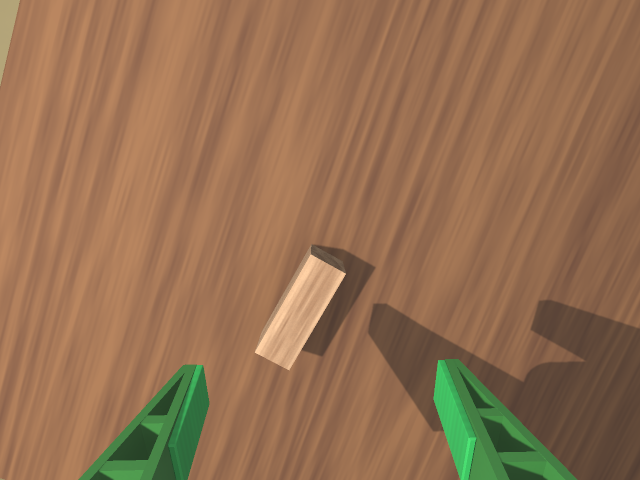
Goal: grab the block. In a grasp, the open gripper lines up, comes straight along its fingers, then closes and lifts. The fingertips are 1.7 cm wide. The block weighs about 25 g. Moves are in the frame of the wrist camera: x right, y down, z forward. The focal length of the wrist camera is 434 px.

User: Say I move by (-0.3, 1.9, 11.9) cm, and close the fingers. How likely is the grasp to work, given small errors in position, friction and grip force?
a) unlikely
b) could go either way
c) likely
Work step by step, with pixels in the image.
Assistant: Open fingertips: (253, 350) and (379, 347)
Their height above the table: 0.5 cm
Way in: clear.
The fingers overlap it by 2.5 cm from their tips.
They only catch its edge, so the first finger pushes it aside.
Answer: a
